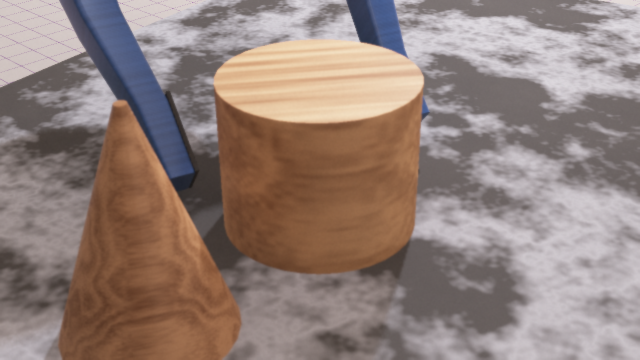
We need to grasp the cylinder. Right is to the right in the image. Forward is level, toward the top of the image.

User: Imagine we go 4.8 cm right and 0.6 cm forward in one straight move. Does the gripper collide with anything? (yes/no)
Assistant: yes
